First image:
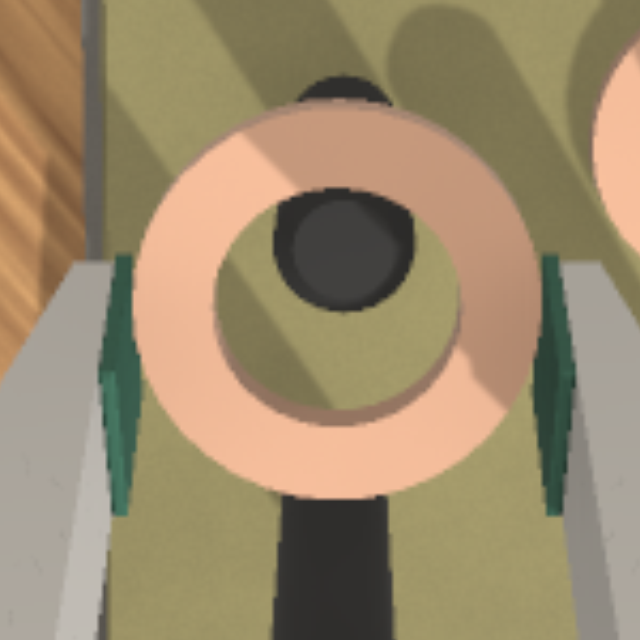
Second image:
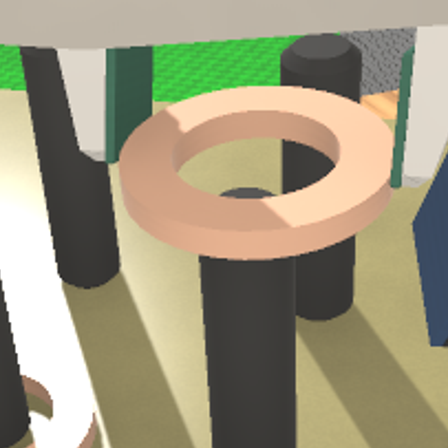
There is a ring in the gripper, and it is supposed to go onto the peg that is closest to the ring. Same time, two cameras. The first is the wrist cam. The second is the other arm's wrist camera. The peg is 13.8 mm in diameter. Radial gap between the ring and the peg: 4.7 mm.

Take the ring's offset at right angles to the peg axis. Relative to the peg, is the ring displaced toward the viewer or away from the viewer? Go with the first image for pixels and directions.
Away from the viewer
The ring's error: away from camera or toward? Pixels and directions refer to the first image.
Away from the camera.
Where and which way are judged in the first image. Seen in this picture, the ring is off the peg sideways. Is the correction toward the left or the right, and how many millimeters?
Toward the right, 1 mm
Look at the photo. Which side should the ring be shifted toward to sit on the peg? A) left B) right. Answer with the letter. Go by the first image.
B
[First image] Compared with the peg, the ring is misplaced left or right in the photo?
Left
